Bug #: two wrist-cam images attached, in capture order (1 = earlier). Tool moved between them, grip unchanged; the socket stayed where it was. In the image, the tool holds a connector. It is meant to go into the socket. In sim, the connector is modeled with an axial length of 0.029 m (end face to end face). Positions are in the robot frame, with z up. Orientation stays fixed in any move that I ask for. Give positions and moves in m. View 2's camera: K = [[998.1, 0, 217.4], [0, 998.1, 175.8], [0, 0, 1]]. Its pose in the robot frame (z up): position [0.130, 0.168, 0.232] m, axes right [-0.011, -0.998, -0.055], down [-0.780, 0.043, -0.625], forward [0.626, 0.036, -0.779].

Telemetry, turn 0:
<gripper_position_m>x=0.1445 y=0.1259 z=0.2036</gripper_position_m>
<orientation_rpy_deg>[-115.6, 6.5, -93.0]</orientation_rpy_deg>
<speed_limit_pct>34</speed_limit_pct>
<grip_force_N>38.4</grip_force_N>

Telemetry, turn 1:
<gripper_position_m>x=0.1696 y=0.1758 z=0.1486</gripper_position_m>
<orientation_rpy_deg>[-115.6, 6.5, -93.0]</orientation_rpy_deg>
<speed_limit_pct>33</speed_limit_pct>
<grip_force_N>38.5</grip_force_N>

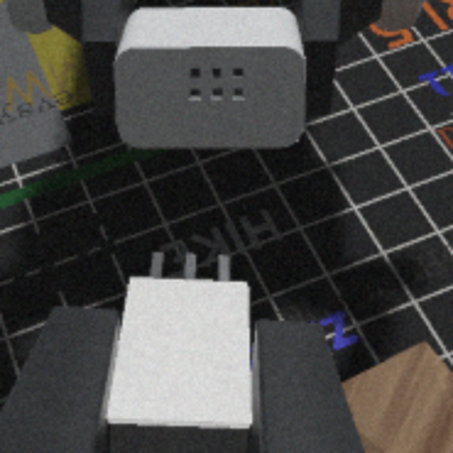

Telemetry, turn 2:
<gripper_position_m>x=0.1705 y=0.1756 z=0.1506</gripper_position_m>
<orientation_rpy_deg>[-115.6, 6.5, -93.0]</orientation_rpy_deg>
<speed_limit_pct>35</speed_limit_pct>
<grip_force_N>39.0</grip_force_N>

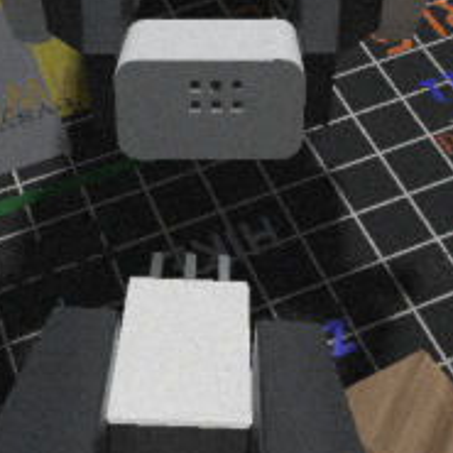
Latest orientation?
[-115.6, 6.5, -93.0]
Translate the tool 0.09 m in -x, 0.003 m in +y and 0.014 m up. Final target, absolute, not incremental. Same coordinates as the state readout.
x=0.0805 y=0.1786 z=0.1646
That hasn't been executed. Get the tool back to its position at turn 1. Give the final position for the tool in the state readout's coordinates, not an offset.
x=0.1696 y=0.1758 z=0.1486
